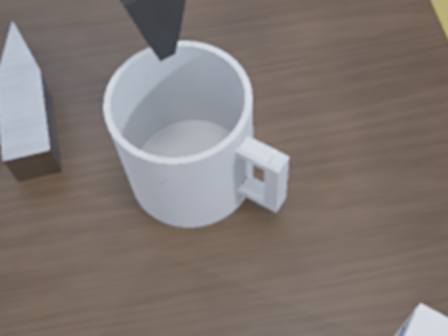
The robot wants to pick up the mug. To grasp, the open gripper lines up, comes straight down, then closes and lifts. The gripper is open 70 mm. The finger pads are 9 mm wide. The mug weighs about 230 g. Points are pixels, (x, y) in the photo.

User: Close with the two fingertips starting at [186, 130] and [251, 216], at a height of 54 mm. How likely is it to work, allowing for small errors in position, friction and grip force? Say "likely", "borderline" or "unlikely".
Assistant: likely
